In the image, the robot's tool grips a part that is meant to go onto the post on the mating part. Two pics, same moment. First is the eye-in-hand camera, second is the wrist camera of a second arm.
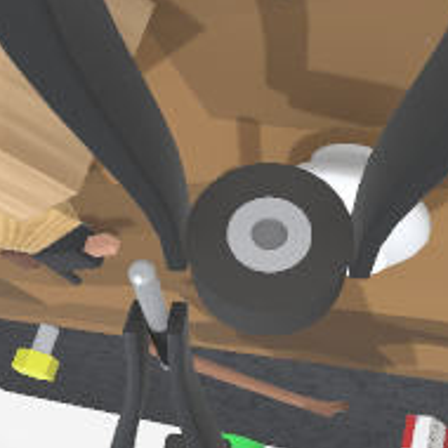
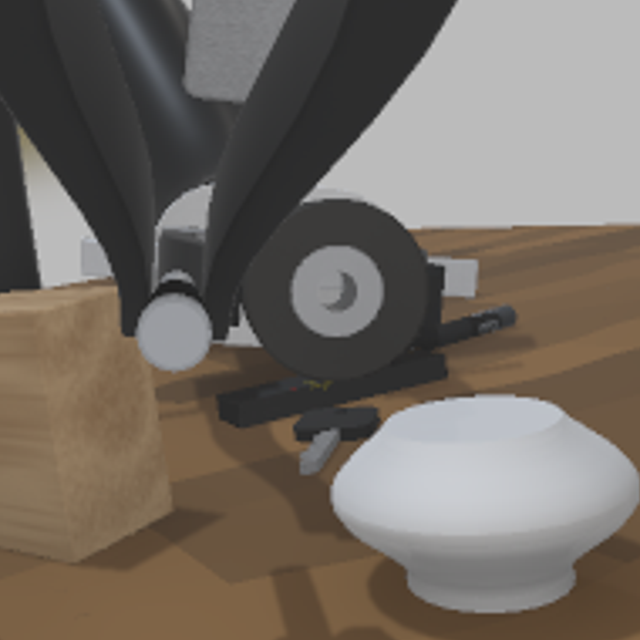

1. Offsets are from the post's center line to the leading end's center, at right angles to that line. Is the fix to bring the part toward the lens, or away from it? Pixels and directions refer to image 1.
Away from the lens, 7.7 mm.
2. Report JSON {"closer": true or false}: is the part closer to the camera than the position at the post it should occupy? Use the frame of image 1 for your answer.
{"closer": true}
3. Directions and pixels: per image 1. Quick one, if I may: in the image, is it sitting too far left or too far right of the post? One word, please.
right
